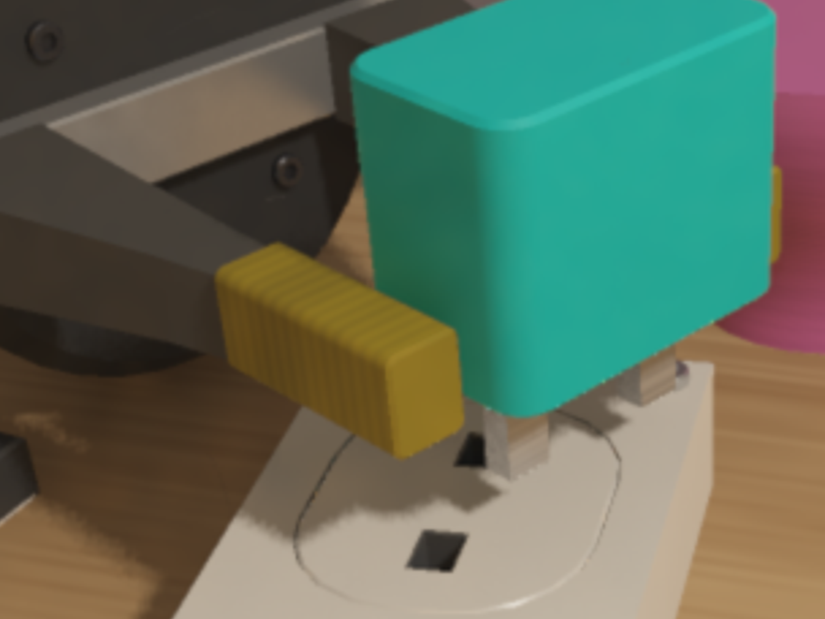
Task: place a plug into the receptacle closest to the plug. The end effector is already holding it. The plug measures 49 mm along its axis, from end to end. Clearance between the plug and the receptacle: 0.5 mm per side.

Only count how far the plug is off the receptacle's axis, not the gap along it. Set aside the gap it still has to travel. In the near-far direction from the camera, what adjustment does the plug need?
Move it nearer the camera.
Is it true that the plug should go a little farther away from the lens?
No
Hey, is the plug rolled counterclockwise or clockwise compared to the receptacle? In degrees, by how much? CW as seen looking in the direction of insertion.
33.2 deg clockwise
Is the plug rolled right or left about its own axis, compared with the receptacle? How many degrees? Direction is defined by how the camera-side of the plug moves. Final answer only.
33.2 deg left
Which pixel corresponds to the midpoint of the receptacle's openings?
(460, 498)
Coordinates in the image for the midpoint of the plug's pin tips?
(584, 431)
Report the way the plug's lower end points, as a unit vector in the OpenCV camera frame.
[0.01, 0.78, 0.62]
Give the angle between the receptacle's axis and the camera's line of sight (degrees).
56.1
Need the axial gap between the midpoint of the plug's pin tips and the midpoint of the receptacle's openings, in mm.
8
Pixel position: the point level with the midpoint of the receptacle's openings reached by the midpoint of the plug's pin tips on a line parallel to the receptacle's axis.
(587, 483)
